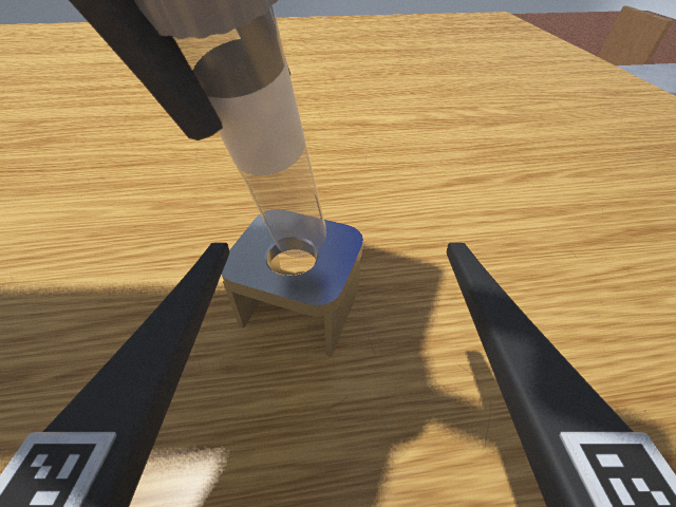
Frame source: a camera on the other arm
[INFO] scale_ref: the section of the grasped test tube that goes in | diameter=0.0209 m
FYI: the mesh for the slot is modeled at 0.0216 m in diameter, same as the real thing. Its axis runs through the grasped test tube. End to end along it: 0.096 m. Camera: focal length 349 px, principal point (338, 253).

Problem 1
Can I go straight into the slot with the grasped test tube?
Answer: Not yet. Swing the grasped test tube's top 8.5° right and 14.5° away from the camera, pivoting on its tip. Shift the grasped test tube 5 mm left and 4 mm away from the camera. Then push it straight in.
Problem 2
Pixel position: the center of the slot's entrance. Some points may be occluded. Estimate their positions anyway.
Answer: (291, 255)
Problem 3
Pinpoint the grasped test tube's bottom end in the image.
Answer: (300, 235)
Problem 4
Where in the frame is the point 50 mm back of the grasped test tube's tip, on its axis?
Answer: (265, 139)
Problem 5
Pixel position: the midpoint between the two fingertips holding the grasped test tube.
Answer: (248, 107)
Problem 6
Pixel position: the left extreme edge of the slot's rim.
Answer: (266, 257)
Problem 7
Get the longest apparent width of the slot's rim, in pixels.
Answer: 50 px
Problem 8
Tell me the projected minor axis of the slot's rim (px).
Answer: 35 px
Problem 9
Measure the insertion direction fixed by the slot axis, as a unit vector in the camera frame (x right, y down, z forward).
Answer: [-0.01, 0.70, 0.72]
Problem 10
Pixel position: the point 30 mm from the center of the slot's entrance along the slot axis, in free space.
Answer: (284, 199)
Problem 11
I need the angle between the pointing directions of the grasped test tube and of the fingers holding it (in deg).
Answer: 29.6°
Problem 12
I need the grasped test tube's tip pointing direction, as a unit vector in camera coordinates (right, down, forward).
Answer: [0.10, 0.48, 0.87]
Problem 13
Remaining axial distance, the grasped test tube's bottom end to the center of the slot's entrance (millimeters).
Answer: 15 mm
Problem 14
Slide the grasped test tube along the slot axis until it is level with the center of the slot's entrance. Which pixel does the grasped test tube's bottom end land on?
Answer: (303, 260)
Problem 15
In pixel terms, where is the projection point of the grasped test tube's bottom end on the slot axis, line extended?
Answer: (288, 229)
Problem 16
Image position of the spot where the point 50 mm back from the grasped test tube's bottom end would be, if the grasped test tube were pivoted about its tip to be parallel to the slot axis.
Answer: (289, 110)
